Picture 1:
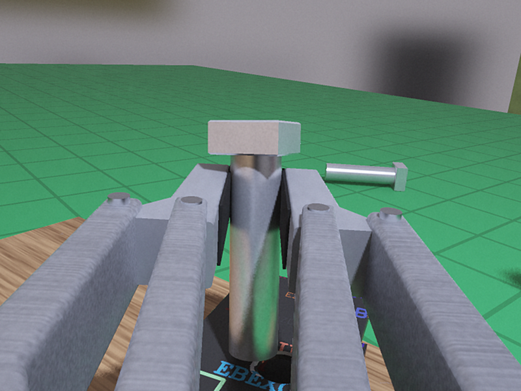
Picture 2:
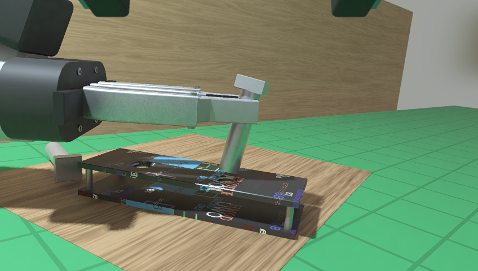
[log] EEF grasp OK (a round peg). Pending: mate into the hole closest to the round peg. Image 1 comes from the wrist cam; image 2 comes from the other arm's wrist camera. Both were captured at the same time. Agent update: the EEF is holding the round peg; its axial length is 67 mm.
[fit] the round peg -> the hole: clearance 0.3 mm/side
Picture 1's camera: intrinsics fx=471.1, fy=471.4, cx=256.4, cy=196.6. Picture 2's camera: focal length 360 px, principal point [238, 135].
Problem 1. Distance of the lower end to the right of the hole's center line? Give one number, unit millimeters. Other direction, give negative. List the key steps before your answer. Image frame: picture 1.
Lower end at [253, 349], hole at [281, 364]
Gap along the axis ≈ 3.7 mm
Pushed straight in, it lands at [252, 360]
Its miss has a component of 29.4 px to the left
Scale that way ≈ 3.33 px/mm
Offset = 29.4 / 3.33 = 8.8 mm
=> -8.8
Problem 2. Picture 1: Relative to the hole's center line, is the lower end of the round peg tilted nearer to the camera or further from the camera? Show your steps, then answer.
If it were straight, the round peg would be seen about 53° from end-on
It's seen about 65° from end-on
Its tail end leans 65 - 53 = 12° further from the camera, so its lower end points nearer to the camera
=> nearer
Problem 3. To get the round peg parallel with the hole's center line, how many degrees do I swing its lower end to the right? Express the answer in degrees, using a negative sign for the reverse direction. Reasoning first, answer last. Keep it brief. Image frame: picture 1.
Lower end at [253, 349]
50 mm back along its center line: [255, 183]
If it were straight, that would be at [263, 190]
The difference has a component of 9.6 px to the left
At about 3.63 px/mm, that's 9.6 / 3.63 = 2.6 mm
Its tail end leans asin(2.6 / 50) = 3° that way, so its lower end points to the right
=> -3
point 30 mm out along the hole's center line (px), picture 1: [289, 274]
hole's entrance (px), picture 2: [227, 179]
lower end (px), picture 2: [228, 170]
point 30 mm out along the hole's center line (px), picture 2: [230, 137]
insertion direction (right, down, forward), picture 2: [-0.08, 0.98, 0.20]
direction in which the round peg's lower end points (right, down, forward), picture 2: [-0.27, 0.95, 0.14]
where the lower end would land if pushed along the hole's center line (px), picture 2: [228, 175]
